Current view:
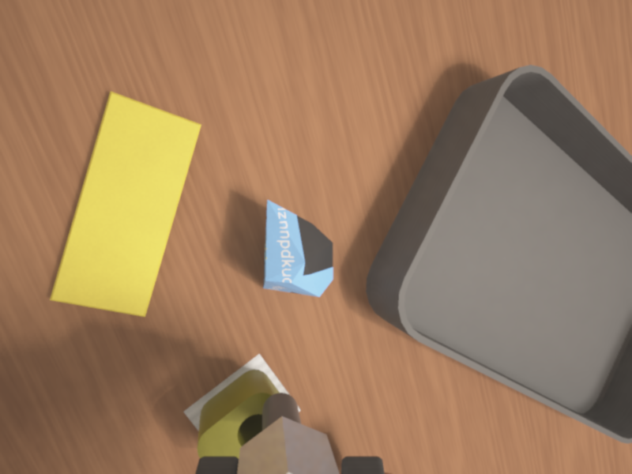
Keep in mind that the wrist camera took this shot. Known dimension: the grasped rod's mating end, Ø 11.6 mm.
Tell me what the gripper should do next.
Tilt the grasped rod's back end 7° right, pivoting on its tip. Move the grasped rod 9.1 mm left and 4.8 mm to the far side. Then push it straight in.
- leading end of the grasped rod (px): [280, 410]
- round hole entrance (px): [256, 432]
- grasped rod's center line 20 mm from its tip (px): [283, 444]
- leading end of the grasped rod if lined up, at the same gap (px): [257, 435]
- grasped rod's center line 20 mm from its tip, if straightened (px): [292, 443]
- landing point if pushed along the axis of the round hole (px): [279, 408]
